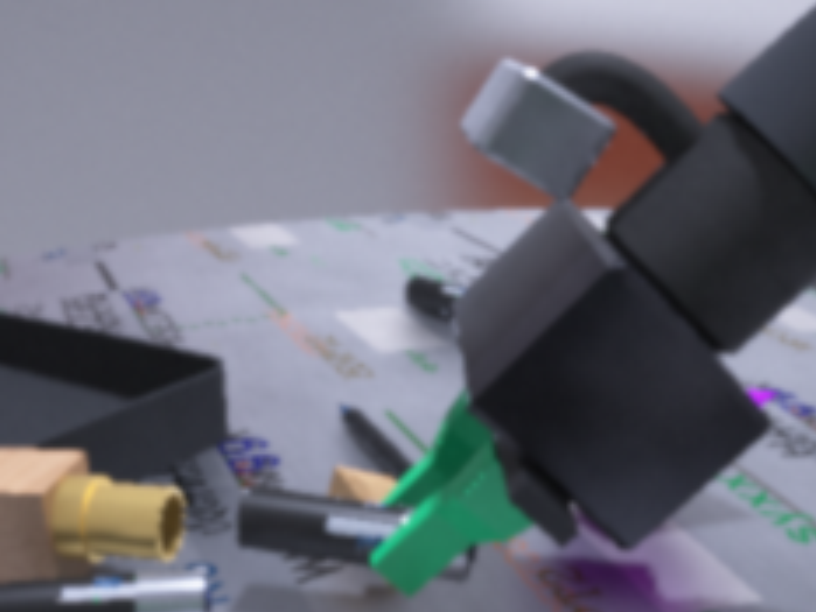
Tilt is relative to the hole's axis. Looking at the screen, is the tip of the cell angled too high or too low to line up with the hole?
Too high

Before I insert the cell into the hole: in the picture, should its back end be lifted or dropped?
Lifted

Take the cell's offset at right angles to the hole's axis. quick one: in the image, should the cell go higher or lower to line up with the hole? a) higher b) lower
b
